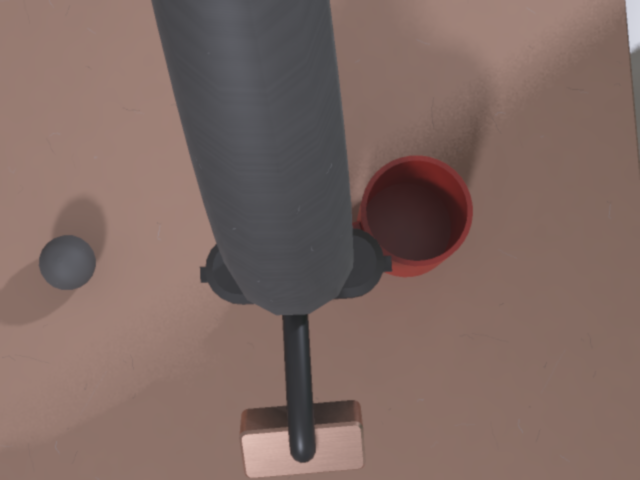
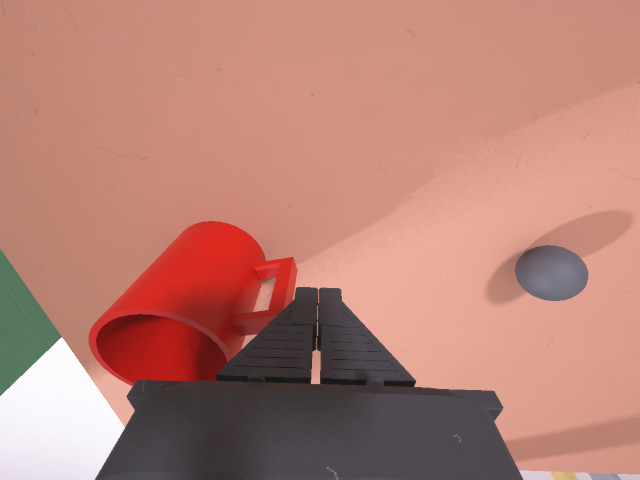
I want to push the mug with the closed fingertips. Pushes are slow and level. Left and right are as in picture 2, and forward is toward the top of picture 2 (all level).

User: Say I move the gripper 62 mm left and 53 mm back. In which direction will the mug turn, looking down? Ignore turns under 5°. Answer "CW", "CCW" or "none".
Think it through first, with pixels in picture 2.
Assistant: The push goes from (318, 300) to (212, 367).
In picture 2, it goes mostly left.
The center of mass is at (211, 292). Projected to the push's height, it's at (182, 345).
The push's line passes below the center of mass.
Pushing left, below the center of mass, turns it clockwise.
Answer: CW
